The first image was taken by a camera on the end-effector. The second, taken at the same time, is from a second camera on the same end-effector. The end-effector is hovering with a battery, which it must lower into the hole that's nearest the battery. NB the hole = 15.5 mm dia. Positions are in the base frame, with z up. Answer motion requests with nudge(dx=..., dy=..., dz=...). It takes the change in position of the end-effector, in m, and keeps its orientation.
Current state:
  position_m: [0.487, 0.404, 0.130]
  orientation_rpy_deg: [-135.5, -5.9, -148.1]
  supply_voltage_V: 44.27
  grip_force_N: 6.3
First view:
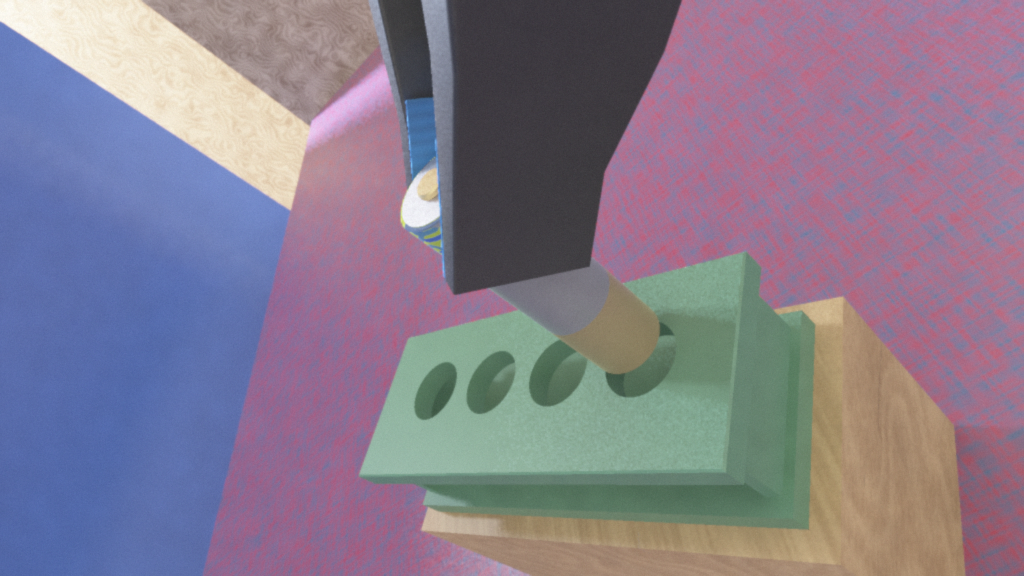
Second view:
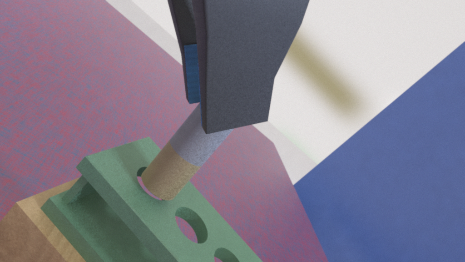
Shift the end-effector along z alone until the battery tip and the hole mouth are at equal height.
nudge(dx=0.000, dy=0.000, dz=-0.002)
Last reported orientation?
[-135.5, -5.9, -148.1]
